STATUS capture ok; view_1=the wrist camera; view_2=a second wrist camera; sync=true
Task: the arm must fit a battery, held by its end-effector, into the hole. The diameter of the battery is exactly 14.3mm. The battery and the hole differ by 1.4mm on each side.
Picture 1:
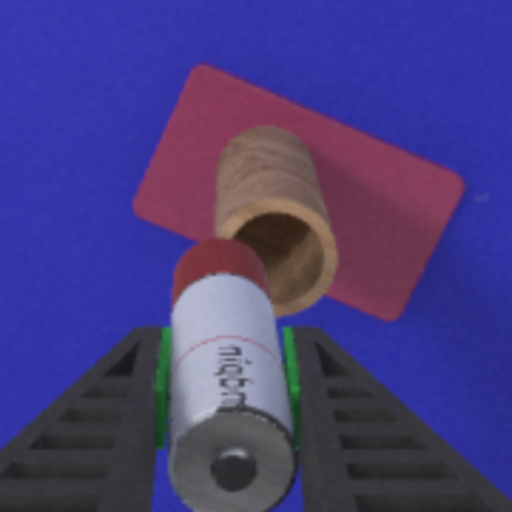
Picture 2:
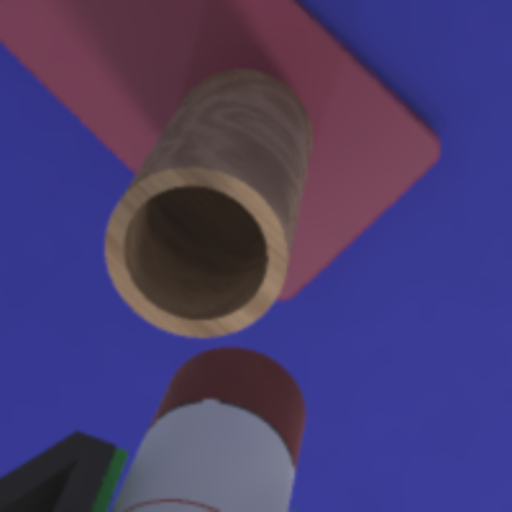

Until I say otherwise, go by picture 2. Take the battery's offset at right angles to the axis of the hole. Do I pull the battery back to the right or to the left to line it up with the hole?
left
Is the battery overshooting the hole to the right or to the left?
right
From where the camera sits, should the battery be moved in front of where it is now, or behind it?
in front
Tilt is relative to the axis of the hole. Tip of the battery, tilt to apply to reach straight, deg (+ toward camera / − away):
2°
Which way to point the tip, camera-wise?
Toward the camera.
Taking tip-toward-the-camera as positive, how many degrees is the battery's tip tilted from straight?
-2 degrees
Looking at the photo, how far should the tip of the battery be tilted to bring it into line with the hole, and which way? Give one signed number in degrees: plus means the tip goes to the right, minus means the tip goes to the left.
-2°
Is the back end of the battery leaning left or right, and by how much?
Left, 2°
